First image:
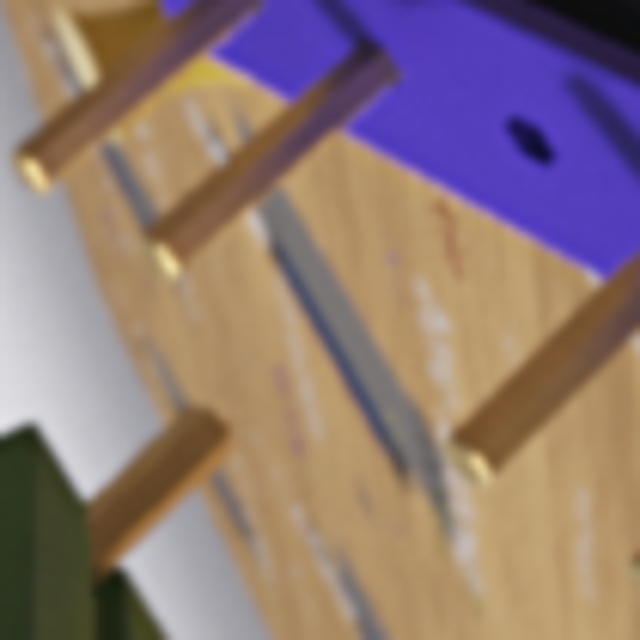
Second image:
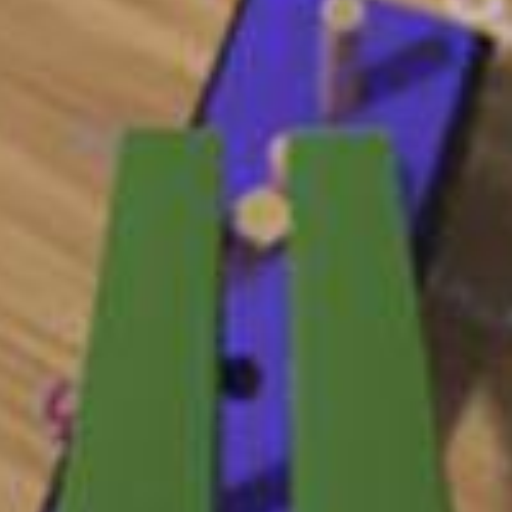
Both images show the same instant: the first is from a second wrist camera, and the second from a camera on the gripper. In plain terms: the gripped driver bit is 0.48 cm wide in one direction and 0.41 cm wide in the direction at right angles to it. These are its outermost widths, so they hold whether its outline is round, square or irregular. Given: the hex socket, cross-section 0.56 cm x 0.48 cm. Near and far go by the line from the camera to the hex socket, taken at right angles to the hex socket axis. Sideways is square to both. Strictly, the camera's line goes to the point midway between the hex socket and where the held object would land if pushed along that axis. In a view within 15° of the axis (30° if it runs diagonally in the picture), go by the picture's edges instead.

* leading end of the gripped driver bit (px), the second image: (234, 271)
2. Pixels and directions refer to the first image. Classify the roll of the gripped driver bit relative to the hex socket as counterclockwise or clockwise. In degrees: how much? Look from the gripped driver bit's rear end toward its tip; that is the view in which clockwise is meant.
20° counterclockwise
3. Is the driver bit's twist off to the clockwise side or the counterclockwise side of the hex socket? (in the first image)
counterclockwise
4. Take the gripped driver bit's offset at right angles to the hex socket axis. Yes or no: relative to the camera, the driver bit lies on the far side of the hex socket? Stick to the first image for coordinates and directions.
Yes
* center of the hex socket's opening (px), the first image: (530, 141)
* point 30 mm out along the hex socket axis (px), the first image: (267, 386)
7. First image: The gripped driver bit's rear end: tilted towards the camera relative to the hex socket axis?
yes
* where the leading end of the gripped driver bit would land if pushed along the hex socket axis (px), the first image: (520, 141)
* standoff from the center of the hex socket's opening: 34.8 mm
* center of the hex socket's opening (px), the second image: (240, 377)
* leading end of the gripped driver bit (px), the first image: (213, 426)
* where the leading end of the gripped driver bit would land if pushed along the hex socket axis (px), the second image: (238, 365)
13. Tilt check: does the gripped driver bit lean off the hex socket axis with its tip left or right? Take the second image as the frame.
left
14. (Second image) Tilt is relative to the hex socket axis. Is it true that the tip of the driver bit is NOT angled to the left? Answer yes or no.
no
